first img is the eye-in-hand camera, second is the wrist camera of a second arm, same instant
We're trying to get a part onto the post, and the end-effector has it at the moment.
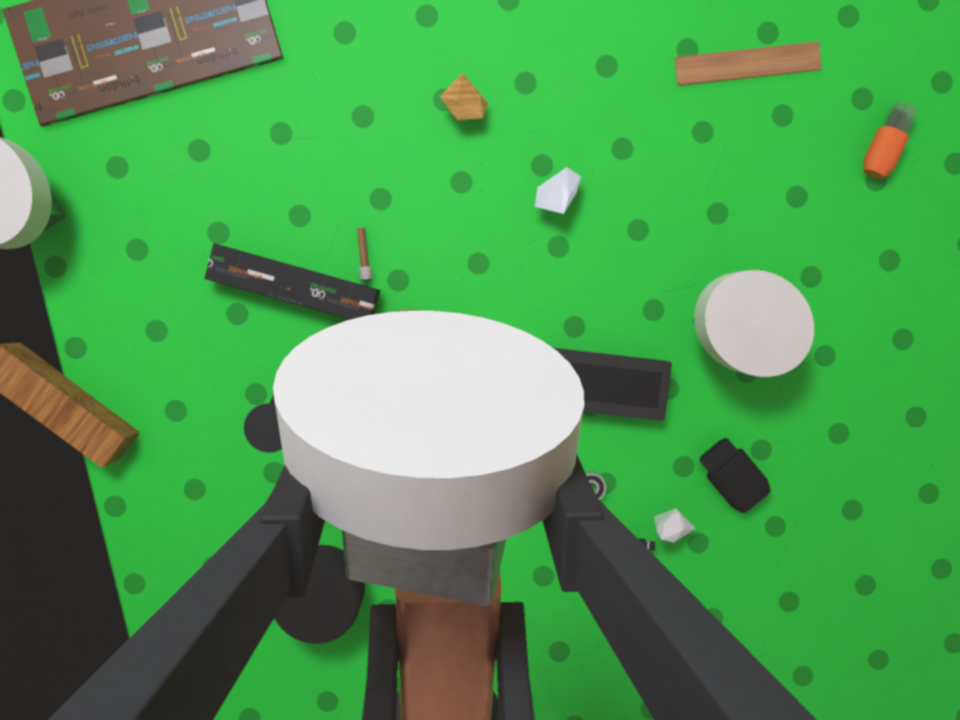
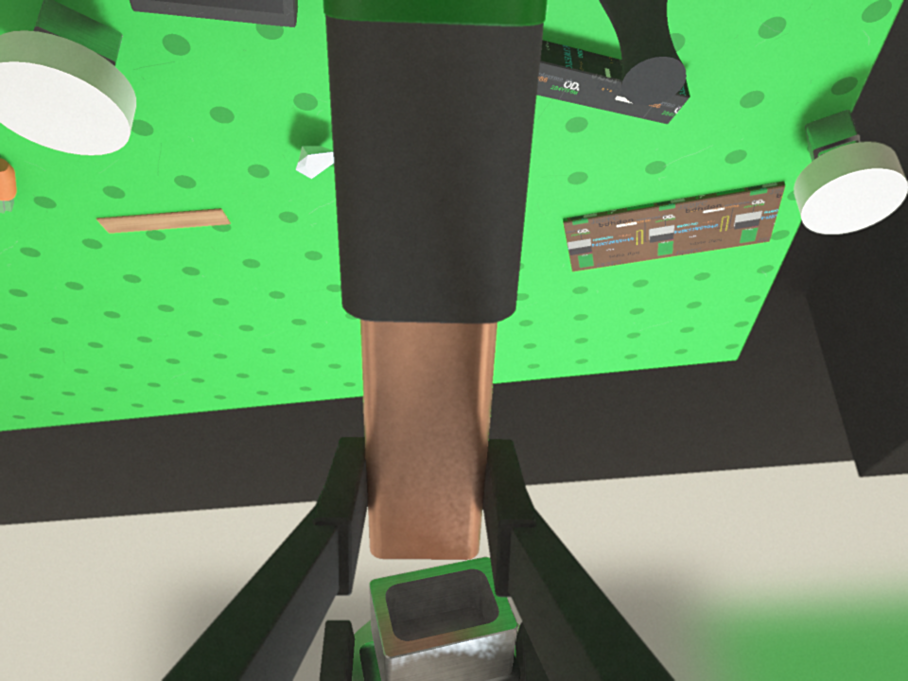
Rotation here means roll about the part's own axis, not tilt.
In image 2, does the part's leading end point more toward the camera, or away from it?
toward

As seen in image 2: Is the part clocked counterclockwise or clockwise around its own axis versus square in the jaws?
counterclockwise

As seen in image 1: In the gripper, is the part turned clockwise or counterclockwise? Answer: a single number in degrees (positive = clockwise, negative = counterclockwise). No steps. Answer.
14

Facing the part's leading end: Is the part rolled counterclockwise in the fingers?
yes

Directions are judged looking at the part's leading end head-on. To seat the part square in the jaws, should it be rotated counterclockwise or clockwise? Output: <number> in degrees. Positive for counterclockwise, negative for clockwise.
-14
